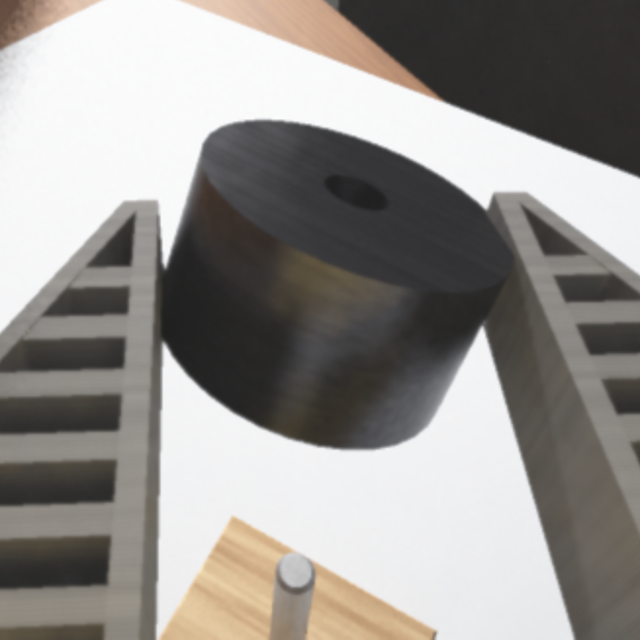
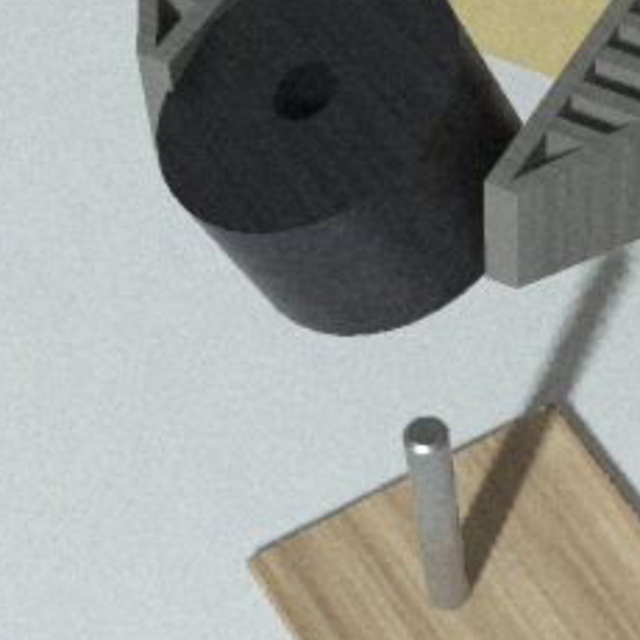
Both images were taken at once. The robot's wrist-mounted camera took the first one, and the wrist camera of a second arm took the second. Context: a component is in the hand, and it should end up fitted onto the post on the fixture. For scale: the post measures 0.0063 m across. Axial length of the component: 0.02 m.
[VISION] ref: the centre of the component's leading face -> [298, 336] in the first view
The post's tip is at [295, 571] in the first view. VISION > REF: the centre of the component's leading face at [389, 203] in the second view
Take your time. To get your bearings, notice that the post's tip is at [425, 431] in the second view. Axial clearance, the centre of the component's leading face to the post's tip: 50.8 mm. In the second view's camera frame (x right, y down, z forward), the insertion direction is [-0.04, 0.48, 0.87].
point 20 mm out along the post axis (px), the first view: [304, 504]
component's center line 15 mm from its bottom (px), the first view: [341, 229]
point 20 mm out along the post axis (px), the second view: [412, 340]
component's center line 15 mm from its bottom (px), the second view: [326, 120]
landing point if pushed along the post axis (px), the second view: [426, 459]
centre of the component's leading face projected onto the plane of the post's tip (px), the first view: [279, 545]
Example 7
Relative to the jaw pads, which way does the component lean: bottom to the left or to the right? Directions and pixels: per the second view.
right
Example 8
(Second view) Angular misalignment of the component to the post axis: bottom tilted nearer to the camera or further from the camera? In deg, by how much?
further, 0.7°
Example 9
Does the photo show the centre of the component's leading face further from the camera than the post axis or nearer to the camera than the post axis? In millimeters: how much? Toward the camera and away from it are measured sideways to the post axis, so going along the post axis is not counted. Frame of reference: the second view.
nearer, 5 mm
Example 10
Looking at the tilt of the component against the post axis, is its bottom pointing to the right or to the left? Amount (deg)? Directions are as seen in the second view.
right, 20.4°
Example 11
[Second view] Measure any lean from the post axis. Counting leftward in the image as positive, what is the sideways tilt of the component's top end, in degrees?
20.4°
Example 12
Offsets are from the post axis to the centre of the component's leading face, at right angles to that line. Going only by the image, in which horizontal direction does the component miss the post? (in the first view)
Leftward
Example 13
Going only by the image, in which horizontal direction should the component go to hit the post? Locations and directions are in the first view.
Rightward
